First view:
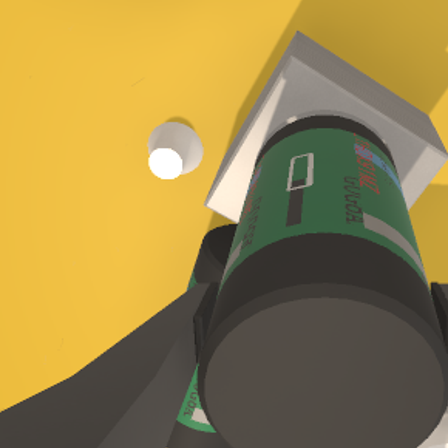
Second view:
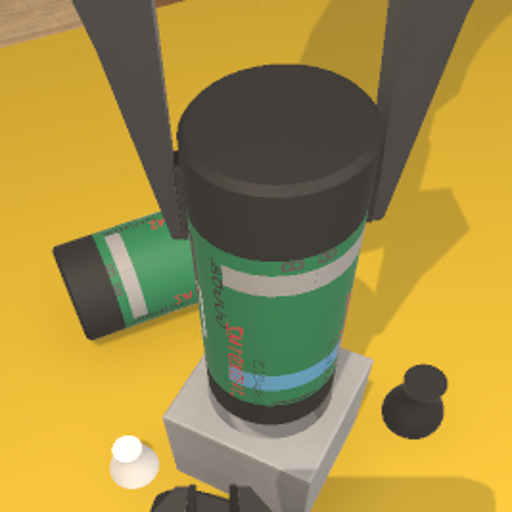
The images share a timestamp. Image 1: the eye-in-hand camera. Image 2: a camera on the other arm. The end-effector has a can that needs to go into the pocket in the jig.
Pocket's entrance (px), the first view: (324,179)
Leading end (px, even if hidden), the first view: (324,183)
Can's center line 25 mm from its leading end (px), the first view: (324,212)
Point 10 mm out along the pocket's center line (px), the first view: (324,190)
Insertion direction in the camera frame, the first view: [0.00, -0.48, 0.88]
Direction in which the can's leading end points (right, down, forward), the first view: [0.00, -0.48, 0.88]
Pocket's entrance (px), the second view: (269,384)
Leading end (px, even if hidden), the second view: (270,373)
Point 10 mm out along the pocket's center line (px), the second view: (270,371)
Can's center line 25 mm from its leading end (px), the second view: (271,337)
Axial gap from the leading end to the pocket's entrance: 7 mm
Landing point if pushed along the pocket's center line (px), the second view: (269,382)
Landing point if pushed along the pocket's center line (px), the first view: (324,177)
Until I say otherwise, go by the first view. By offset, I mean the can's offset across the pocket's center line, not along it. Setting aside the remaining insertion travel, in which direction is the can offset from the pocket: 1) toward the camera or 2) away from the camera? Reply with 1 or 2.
1
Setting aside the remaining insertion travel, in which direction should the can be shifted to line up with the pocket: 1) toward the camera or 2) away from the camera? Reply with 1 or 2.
2
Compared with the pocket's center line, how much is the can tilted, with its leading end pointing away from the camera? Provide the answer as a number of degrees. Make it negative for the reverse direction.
0
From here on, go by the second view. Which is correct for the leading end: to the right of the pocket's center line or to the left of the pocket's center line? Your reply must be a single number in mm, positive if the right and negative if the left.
0
